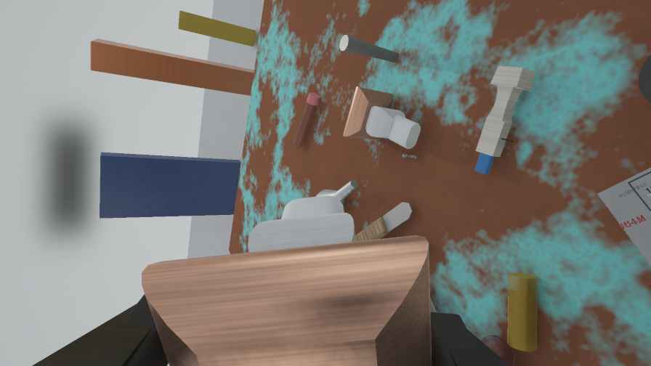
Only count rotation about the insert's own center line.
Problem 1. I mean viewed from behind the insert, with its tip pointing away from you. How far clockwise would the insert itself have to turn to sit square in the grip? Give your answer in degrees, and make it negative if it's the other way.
12.0
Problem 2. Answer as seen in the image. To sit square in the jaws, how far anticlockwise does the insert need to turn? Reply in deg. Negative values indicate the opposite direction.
-12.0
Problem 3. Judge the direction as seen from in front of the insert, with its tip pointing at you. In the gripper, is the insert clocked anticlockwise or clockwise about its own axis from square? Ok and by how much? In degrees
clockwise, 12.0°
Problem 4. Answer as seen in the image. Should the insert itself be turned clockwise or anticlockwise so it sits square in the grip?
clockwise
